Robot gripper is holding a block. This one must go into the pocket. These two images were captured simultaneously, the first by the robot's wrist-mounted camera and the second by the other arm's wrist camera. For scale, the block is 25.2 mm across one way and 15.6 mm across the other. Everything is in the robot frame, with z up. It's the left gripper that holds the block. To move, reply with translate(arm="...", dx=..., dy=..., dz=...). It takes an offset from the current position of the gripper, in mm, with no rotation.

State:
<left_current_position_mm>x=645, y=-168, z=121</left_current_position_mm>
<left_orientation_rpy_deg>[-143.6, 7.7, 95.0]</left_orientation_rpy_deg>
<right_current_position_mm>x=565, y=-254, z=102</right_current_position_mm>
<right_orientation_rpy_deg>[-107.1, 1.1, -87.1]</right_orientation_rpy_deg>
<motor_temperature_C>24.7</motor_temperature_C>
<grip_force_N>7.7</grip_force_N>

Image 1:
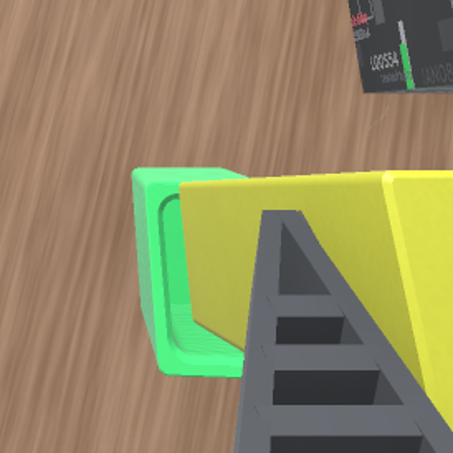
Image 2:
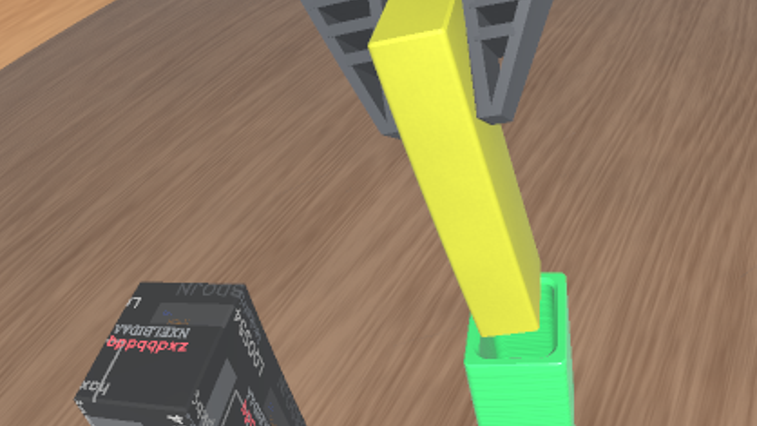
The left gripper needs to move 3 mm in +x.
translate(arm="left", dx=3, dy=0, dz=0)
